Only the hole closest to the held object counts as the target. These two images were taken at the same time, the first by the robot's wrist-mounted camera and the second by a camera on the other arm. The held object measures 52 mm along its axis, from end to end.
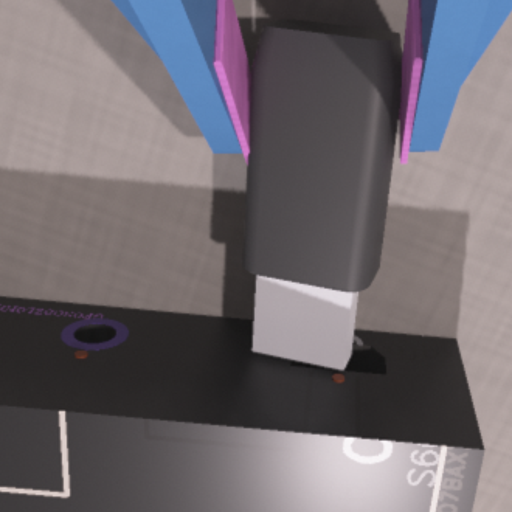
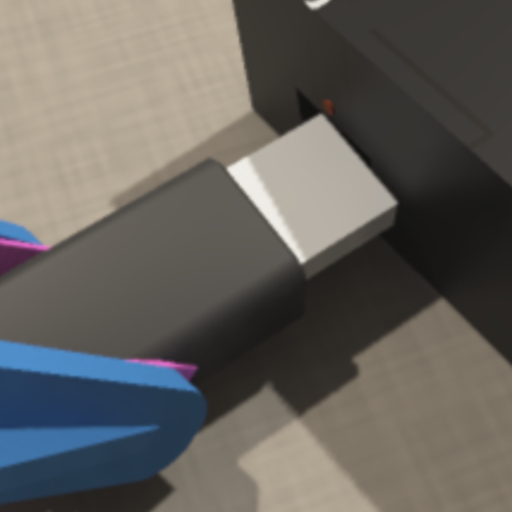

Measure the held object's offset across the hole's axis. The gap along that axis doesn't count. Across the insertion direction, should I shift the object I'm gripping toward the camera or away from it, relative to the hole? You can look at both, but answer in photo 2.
I should shift it away from the camera.
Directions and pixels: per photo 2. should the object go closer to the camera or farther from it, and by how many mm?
farther from the camera, 3 mm
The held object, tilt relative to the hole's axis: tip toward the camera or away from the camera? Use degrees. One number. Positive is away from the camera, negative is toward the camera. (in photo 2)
0
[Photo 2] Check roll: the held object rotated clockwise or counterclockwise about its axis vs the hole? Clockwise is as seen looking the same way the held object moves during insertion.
Clockwise
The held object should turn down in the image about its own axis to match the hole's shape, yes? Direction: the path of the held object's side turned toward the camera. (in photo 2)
No
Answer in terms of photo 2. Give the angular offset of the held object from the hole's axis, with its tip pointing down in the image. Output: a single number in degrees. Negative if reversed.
0
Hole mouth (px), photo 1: [339, 356]
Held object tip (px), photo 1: [305, 348]
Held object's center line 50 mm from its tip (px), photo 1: [331, 45]
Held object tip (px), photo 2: [357, 175]
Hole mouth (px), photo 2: [335, 146]
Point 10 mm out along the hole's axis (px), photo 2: [270, 184]
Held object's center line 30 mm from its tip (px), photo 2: [153, 299]
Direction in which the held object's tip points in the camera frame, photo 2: [0.76, -0.49, 0.42]
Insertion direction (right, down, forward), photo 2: [0.76, -0.49, 0.42]
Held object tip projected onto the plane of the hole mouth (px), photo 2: [362, 172]
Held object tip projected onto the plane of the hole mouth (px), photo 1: [304, 352]
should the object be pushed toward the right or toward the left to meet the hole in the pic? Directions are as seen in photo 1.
toward the right
